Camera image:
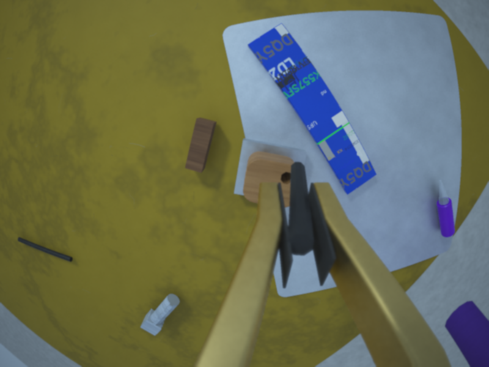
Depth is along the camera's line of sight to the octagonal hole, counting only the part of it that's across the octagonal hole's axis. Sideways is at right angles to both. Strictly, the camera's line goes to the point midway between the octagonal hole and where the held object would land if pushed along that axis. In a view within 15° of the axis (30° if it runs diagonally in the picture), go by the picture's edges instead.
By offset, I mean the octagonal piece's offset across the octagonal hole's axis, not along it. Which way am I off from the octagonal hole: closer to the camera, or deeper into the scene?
Closer to the camera.
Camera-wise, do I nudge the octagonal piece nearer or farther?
farther
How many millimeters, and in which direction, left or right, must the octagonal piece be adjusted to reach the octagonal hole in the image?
9 mm, left
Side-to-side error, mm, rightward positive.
9 mm
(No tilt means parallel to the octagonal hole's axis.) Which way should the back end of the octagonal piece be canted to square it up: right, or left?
It should be canted right.
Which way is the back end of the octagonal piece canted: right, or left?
It's canted left.
